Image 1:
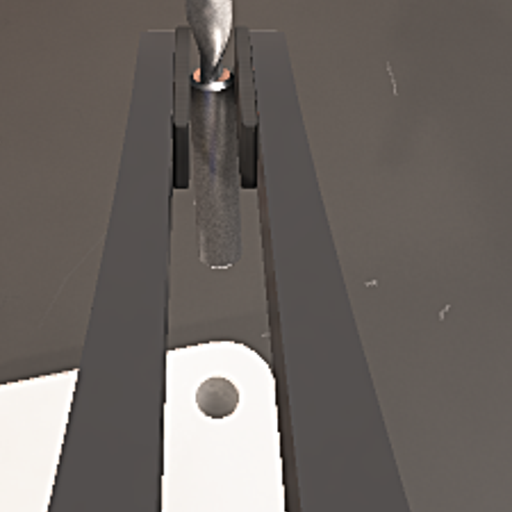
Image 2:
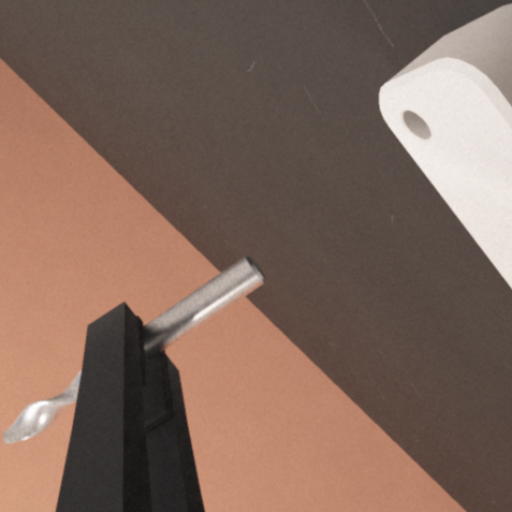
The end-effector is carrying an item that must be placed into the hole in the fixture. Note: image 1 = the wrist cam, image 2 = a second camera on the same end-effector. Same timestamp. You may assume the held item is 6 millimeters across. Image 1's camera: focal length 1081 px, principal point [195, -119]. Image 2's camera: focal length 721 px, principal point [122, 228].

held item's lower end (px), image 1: [220, 256]
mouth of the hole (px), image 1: [217, 396]
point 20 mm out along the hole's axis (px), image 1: [218, 325]
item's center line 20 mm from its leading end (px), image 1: [213, 124]
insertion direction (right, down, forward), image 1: [0.00, 0.81, 0.59]
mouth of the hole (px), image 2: [415, 126]
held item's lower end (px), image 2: [257, 267]
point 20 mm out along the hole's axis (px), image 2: [337, 190]
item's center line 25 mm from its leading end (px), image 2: [148, 341]
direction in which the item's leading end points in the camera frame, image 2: [0.78, -0.57, -0.24]
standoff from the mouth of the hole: 41.8 mm
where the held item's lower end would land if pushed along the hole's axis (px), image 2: [427, 127]
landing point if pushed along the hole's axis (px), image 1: [216, 417]

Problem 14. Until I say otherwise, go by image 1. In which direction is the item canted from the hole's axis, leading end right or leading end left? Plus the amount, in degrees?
3° right

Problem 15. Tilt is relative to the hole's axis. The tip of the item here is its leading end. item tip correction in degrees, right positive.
-3

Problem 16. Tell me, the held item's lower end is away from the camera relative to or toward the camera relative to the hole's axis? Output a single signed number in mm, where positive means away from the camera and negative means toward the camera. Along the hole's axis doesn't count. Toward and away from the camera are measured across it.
-3.4

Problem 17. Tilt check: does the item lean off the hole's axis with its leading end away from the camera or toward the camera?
toward

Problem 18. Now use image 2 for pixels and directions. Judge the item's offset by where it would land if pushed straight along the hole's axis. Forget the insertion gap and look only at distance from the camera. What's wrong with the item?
Too close to the camera.

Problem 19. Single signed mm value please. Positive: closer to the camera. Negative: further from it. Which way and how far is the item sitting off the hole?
3.0
